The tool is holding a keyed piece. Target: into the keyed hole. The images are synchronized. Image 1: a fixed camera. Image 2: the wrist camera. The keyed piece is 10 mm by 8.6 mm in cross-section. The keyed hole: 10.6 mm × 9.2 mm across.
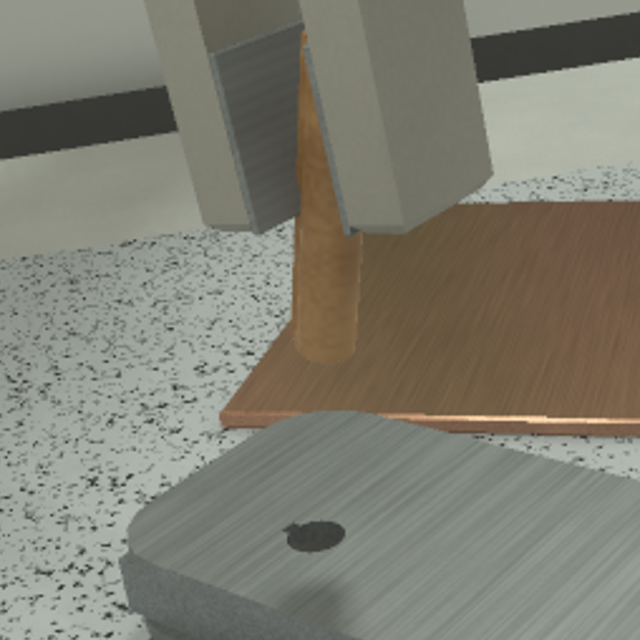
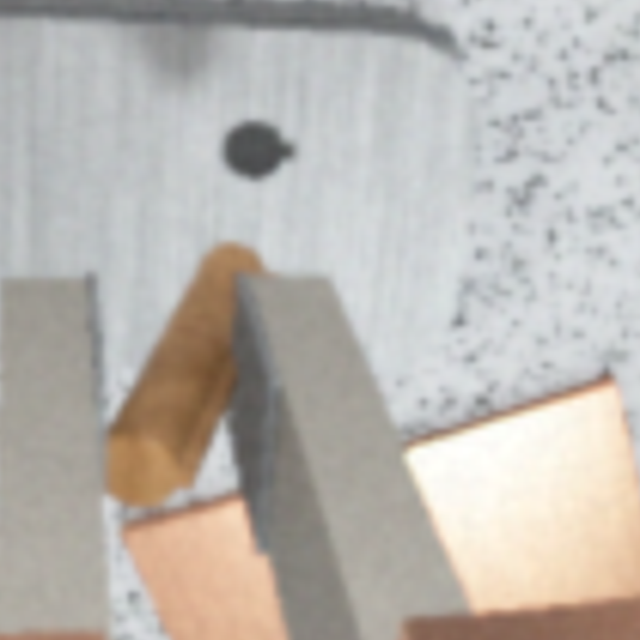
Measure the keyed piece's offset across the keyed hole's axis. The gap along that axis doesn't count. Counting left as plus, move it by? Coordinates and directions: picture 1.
5.6 mm
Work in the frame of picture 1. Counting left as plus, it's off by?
-5.6 mm
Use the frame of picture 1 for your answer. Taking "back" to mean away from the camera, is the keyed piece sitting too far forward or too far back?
too far back
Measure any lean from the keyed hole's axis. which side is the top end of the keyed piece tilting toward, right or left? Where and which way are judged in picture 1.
right
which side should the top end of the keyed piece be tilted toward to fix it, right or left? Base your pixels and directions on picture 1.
left
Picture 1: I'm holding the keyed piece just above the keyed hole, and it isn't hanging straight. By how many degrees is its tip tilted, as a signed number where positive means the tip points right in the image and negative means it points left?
-9°
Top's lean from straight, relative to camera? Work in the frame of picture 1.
9° toward the camera.
